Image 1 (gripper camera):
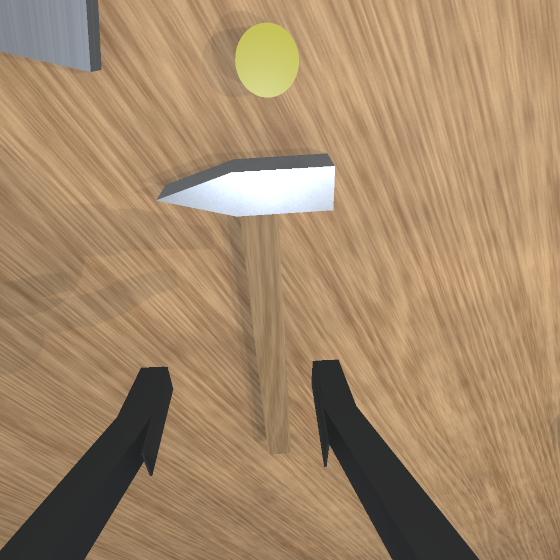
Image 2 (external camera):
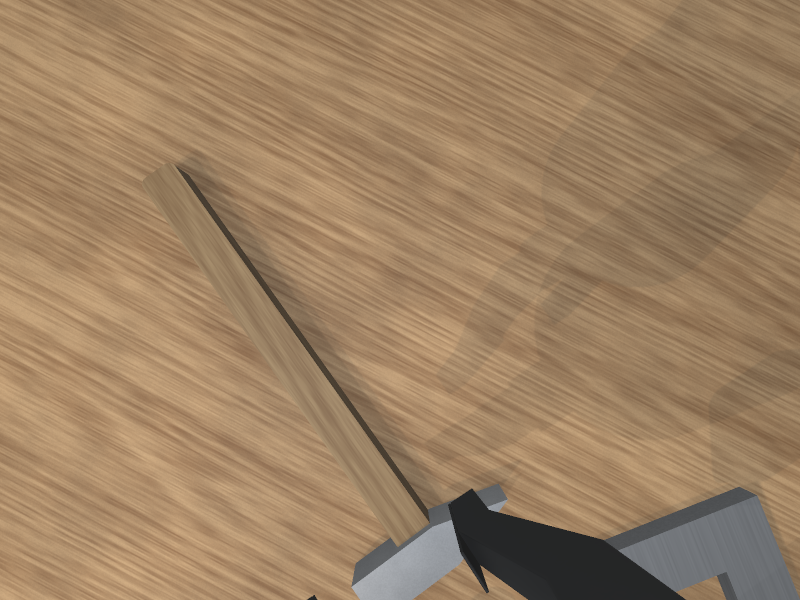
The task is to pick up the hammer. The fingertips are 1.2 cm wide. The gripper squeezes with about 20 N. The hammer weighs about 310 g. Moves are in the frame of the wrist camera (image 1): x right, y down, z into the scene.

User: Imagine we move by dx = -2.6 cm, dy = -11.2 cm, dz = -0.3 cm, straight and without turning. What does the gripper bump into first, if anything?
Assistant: Nothing

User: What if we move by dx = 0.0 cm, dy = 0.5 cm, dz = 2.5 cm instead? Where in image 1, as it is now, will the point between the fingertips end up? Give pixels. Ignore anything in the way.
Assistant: [247, 370]

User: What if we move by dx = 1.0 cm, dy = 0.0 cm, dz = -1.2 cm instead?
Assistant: [268, 384]

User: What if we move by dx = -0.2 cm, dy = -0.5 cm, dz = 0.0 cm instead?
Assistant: [235, 360]

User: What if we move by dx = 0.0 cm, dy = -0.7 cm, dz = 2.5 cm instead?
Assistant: [247, 342]

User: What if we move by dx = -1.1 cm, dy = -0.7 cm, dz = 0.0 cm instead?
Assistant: [213, 355]

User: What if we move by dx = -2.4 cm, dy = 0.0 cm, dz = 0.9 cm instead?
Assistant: [184, 368]

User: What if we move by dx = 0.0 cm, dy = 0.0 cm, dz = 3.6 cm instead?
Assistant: [250, 354]
